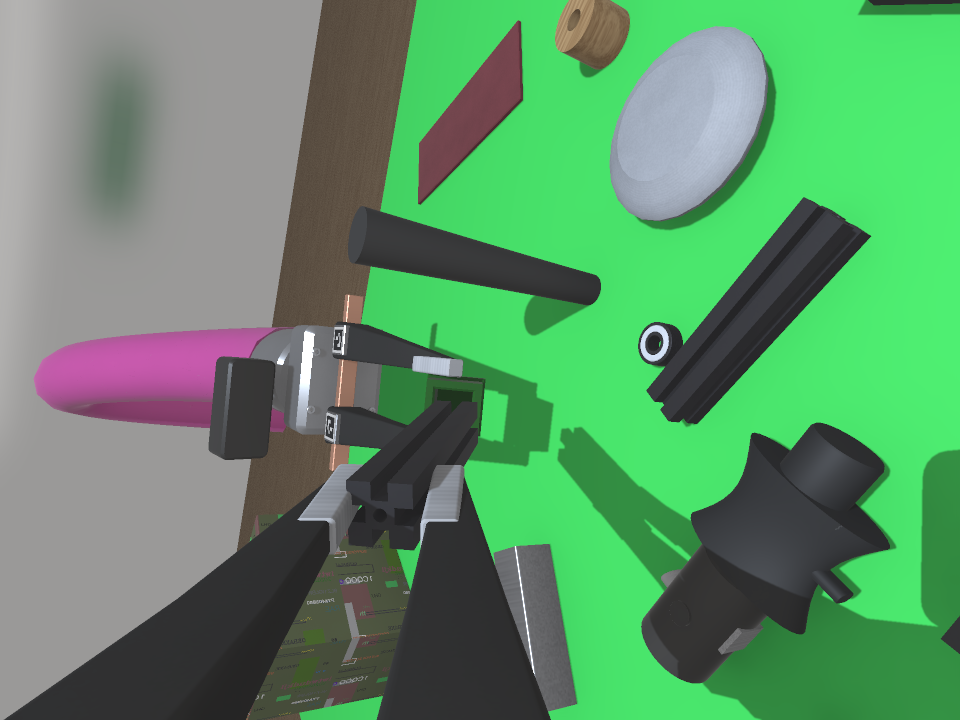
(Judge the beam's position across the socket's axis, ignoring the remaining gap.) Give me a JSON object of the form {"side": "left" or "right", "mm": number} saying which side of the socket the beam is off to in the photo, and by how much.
{"side": "right", "mm": 2.7}
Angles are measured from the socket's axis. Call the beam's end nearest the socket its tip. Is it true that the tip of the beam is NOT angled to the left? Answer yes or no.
yes
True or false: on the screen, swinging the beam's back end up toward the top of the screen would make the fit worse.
False
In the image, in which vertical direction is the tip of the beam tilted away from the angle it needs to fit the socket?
Up
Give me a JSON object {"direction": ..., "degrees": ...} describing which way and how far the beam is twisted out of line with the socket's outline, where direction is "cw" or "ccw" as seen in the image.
{"direction": "ccw", "degrees": 5}
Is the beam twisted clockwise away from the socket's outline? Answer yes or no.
No
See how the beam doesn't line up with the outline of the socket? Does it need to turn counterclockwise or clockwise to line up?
clockwise
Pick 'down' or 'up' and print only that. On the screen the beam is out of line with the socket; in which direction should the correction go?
up
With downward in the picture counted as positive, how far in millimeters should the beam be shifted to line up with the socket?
-1.7 mm
